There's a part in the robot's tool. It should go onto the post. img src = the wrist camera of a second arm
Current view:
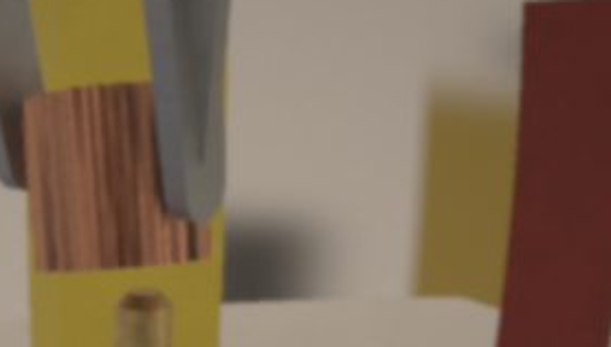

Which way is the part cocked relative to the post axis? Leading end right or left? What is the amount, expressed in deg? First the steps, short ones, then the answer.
Leading end at [123, 261]
20 mm back along its center line: [112, 117]
If it were straight, that would be at [127, 116]
The difference has a component of 14.5 px left
At about 7.56 px/mm, that's 14.5 / 7.56 = 1.9 mm
Its tail end leans asin(1.9 / 20) = 5° that way, so its leading end points right
Answer: Right, 5 degrees
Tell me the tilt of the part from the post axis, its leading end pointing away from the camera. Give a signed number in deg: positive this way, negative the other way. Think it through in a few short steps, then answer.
If it were straight, the part would be seen about 78° from end-on
It's seen about 86° from end-on
Its tail end leans 86 - 78 = 8° away from the camera, so its leading end points toward the camera
Answer: -8
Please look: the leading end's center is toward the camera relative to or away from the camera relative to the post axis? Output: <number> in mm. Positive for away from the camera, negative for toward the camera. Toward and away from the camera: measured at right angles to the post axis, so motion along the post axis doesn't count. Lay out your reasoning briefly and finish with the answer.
Leading end at [123, 261], post at [144, 291]
Gap along the axis ≈ 5.1 mm
Pushed straight on, it lands at [122, 297]
Its miss has a component of 6.5 px toward the camera
Scale that way ≈ 1.76 px/mm
Offset = 6.5 / 1.76 = 3.7 mm
Answer: -3.7
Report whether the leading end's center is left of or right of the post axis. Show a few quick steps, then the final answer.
Leading end at [123, 261], post at [144, 291]
Gap along the axis ≈ 5.1 mm
Pushed straight on, it lands at [122, 297]
Its miss has a component of 21.4 px left
Scale that way ≈ 7.09 px/mm
Offset = 21.4 / 7.09 = 3.0 mm
Answer: Left
